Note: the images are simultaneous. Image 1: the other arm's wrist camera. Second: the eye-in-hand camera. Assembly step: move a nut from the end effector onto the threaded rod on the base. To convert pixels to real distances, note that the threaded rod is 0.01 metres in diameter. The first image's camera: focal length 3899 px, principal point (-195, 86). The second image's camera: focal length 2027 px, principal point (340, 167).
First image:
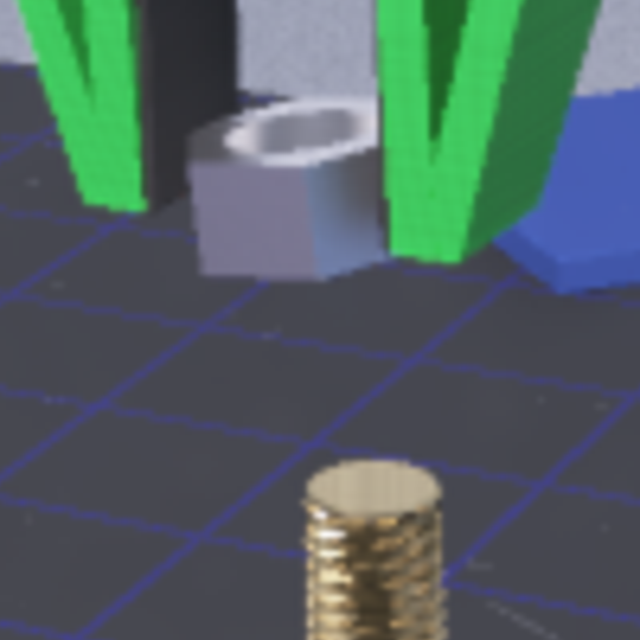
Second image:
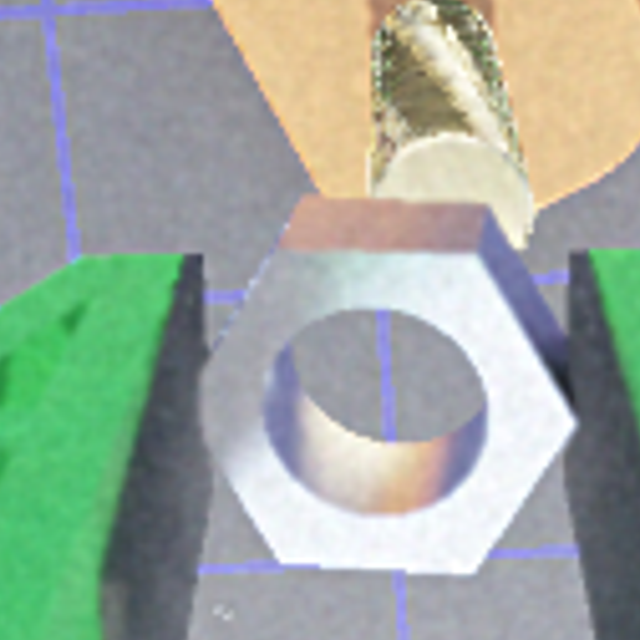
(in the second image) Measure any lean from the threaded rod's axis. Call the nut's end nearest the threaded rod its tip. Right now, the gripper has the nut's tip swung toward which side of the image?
Right
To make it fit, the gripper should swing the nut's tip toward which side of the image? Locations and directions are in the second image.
Left
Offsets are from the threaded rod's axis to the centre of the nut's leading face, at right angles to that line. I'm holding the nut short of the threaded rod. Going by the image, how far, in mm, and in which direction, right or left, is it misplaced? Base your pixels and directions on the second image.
4 mm, left
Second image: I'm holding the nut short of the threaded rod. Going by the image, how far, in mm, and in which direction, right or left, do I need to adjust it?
4 mm, right
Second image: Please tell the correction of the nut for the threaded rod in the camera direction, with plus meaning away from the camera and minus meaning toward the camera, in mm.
-1 mm
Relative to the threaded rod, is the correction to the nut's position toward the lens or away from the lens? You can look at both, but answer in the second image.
Toward the lens
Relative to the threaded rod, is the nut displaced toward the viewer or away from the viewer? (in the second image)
Away from the viewer
